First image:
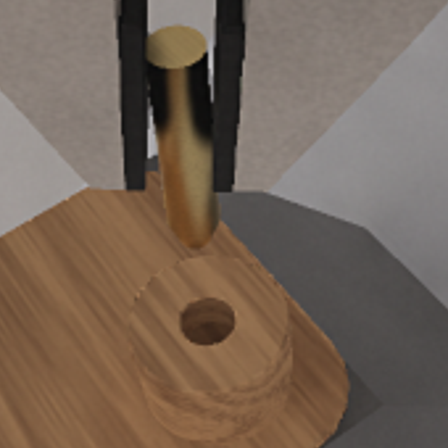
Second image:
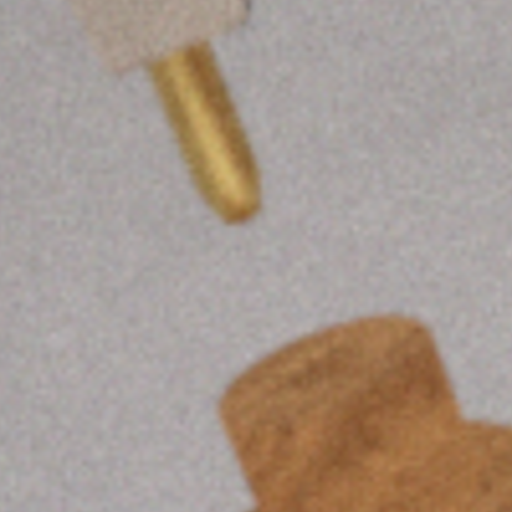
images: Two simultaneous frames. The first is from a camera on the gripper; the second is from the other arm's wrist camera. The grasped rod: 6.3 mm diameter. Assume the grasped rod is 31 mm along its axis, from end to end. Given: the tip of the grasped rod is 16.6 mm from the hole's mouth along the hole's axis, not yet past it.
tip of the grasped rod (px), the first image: (195, 236)
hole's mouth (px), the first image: (207, 320)
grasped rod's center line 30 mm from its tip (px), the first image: (175, 50)
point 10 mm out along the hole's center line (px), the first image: (200, 277)
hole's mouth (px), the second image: (321, 367)
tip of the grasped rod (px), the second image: (243, 217)
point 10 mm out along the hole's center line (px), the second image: (284, 274)
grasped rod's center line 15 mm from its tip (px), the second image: (182, 68)
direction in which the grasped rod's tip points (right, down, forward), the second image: [0.37, 0.88, 0.31]
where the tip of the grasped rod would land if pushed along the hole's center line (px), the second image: (307, 372)
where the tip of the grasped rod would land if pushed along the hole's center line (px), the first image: (208, 311)
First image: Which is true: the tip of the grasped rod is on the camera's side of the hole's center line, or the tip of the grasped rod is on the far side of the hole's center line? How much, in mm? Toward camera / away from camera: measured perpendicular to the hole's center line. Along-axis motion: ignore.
far side, 1 mm
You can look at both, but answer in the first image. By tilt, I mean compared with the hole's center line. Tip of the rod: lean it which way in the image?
Right
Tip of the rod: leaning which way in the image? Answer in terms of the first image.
Left
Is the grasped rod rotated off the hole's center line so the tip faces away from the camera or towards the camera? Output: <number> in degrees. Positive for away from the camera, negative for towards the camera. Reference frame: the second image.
-2
